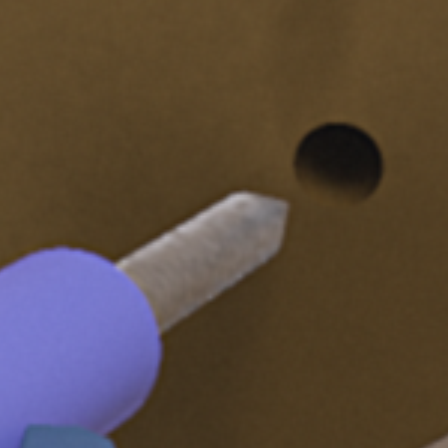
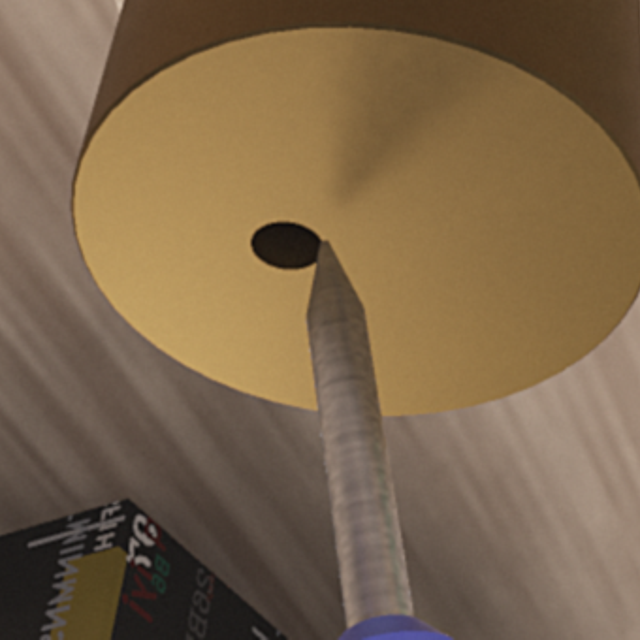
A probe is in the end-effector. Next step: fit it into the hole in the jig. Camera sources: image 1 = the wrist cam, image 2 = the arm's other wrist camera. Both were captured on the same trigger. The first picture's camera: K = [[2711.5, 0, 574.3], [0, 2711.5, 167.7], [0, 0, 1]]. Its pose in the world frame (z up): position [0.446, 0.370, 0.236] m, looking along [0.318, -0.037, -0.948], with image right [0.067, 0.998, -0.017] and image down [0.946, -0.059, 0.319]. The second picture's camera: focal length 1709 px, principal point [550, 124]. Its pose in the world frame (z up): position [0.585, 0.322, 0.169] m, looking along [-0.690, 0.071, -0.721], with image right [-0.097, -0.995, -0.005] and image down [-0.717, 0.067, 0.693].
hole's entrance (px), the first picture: [338, 165]
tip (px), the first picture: [282, 206]
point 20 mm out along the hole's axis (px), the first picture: [300, 288]
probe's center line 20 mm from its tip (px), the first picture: [157, 286]
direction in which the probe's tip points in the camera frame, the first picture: [0.22, -0.19, 0.96]
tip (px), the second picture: [324, 242]
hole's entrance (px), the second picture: [287, 246]
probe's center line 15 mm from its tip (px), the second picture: [351, 426]
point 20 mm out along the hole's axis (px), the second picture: [250, 478]
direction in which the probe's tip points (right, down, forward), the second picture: [-0.20, -0.76, 0.62]
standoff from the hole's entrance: 1.6 mm
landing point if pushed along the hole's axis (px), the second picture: [327, 226]
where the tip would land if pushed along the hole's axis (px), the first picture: [286, 197]

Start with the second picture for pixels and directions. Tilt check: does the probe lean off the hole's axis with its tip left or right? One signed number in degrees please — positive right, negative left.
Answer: -13

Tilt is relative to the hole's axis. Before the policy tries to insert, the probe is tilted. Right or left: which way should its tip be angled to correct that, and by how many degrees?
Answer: Right, 13 degrees

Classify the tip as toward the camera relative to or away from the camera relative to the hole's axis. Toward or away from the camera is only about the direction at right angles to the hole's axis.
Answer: toward

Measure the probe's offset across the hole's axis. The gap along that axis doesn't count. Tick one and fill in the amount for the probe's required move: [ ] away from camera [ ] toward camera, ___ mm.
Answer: Away from camera, 2.7 mm

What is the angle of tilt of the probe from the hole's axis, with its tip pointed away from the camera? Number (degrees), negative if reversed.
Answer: -5

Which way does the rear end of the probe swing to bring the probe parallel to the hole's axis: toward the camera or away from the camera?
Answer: toward

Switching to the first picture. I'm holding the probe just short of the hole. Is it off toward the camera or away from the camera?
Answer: It's off away from the camera.

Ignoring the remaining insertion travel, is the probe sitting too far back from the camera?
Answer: Yes.
